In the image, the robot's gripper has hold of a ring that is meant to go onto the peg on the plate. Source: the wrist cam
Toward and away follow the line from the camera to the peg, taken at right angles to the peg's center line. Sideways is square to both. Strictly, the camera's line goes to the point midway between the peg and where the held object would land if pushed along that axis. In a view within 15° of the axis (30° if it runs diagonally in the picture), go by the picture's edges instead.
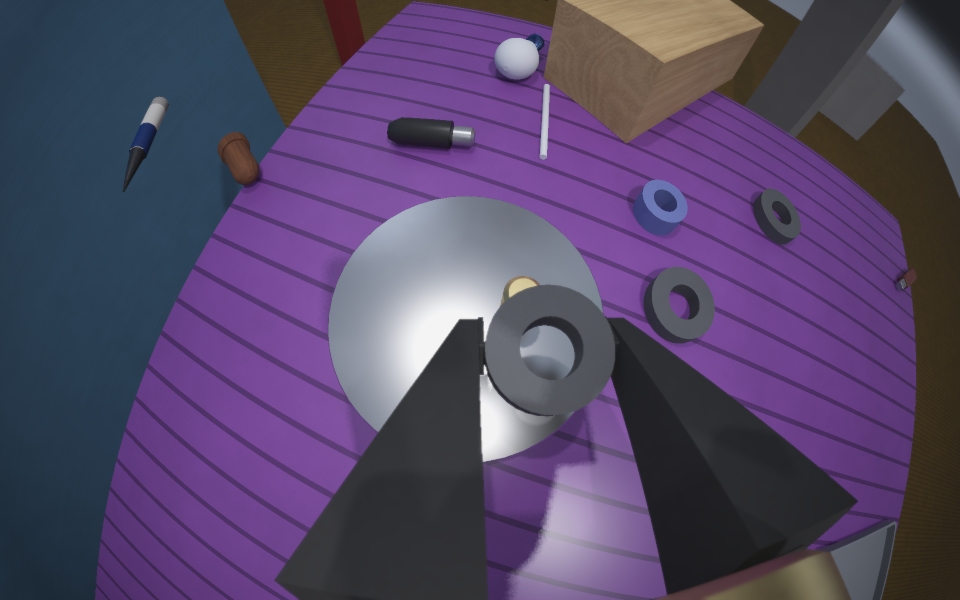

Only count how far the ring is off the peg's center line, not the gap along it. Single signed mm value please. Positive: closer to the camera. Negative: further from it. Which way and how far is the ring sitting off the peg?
21
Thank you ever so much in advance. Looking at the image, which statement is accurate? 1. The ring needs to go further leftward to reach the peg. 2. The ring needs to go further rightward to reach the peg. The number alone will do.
1
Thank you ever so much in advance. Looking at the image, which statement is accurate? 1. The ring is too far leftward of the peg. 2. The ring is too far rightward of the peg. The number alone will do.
2
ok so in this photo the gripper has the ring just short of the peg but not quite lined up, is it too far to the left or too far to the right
too far to the right
